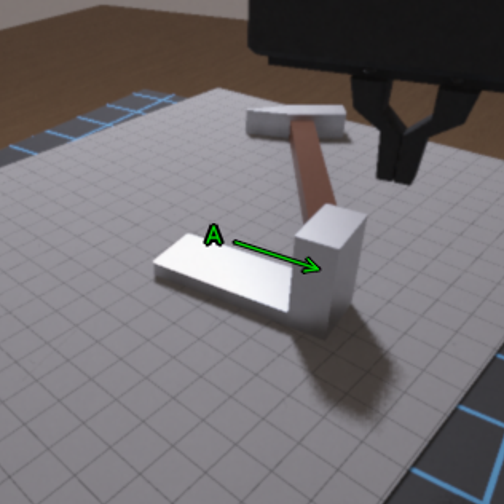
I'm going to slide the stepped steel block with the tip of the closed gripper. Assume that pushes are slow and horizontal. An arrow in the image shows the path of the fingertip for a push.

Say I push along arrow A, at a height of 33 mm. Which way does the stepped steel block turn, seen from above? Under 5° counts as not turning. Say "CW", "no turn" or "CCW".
no turn
